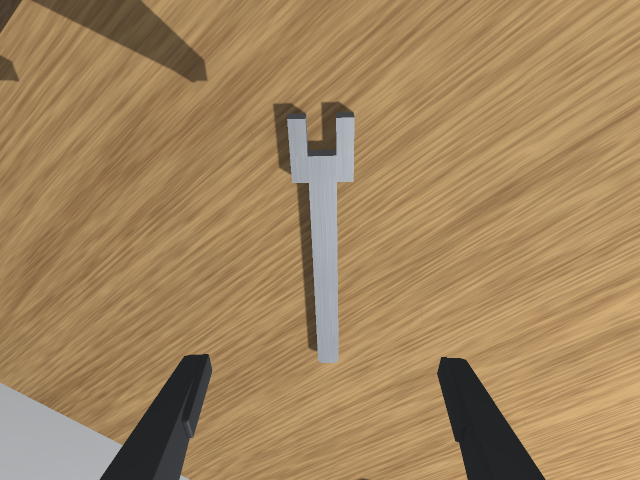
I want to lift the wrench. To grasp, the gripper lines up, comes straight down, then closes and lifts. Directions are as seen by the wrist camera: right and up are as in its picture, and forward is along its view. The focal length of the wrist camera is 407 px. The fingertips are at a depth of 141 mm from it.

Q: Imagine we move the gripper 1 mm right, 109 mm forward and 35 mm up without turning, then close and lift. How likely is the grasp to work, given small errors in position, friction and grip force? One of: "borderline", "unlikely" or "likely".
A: borderline

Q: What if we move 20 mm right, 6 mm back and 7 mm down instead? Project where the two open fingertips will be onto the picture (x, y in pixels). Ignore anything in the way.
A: [266, 388] and [505, 391]

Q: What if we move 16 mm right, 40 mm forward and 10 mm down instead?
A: [271, 357] and [449, 359]

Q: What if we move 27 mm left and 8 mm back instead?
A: [122, 368] and [362, 371]

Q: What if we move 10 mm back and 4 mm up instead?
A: [204, 359] and [448, 362]

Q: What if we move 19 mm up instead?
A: [211, 305] and [438, 308]

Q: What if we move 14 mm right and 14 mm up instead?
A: [252, 321] and [480, 324]

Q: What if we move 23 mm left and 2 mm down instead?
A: [146, 367] and [373, 370]

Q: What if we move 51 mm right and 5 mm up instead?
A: [357, 348] and [585, 351]
